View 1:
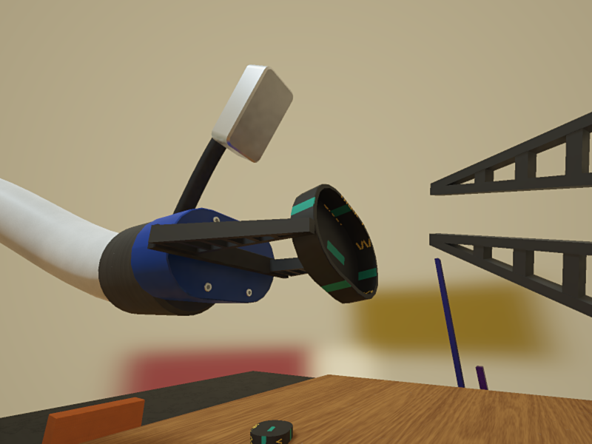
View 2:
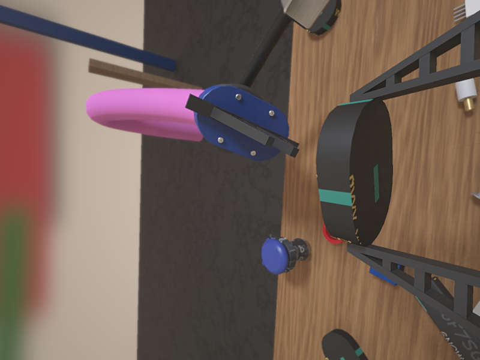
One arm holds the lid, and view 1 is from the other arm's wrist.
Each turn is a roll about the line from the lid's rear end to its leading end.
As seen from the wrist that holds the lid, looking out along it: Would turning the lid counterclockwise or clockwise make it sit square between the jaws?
Clockwise

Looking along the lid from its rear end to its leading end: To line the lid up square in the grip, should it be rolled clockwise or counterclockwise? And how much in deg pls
24° clockwise

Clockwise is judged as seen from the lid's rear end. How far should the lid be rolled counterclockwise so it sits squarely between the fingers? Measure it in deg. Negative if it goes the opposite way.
-24

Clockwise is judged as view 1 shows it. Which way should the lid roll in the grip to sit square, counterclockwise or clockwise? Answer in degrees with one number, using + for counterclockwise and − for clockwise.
24
